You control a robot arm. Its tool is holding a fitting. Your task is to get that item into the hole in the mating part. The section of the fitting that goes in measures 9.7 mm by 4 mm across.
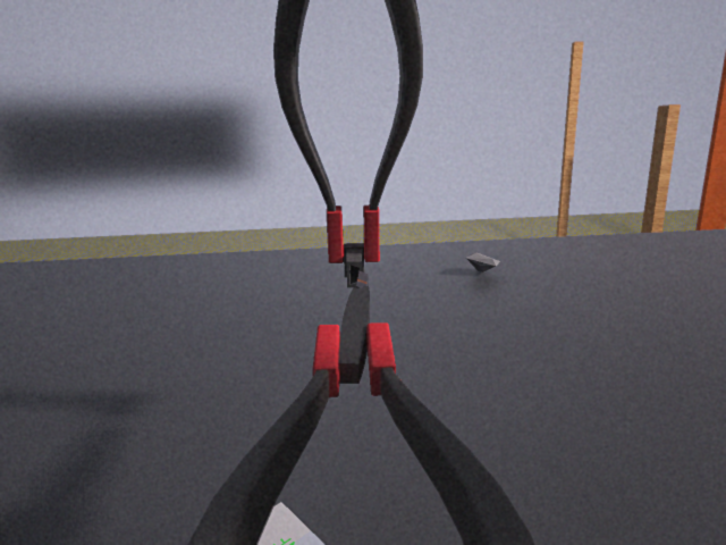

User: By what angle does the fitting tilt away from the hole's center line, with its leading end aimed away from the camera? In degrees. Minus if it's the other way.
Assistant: 0.9

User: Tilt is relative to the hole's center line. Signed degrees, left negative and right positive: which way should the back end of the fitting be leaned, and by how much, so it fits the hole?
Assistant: +5.5°

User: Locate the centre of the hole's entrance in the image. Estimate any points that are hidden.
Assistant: [354, 274]

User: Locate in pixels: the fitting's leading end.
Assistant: [363, 280]

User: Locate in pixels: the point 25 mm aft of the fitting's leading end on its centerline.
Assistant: [360, 303]

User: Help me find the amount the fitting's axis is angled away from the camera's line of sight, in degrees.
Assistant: 22.4

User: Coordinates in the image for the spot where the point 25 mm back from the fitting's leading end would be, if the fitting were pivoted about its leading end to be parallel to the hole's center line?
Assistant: [366, 303]

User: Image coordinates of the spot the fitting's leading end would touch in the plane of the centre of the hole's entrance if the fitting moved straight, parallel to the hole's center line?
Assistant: [363, 274]
